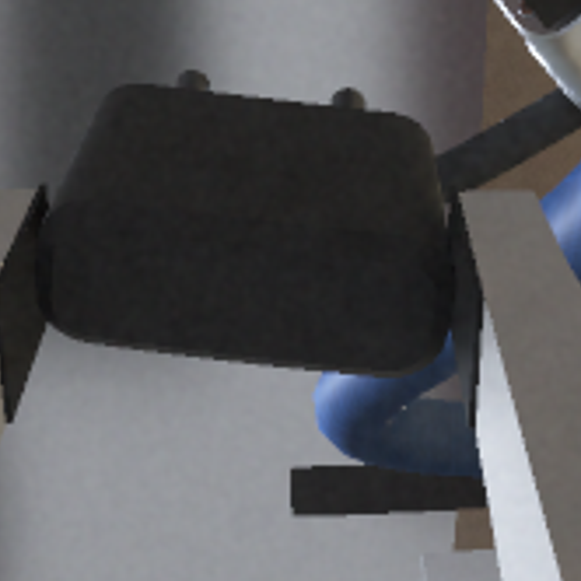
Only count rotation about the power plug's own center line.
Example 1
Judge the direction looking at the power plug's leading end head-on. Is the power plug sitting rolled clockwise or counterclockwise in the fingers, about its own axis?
counterclockwise

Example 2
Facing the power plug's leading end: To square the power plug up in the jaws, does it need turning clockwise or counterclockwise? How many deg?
7° clockwise

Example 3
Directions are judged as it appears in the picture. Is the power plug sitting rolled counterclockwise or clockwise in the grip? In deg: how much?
7° clockwise
